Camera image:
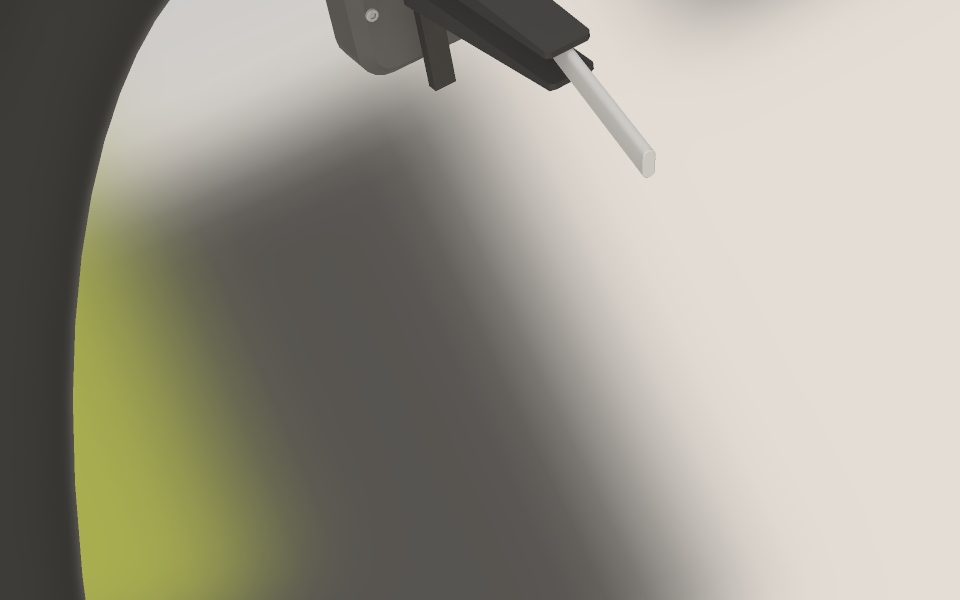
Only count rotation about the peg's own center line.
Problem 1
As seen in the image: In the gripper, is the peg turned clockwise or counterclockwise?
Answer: Clockwise
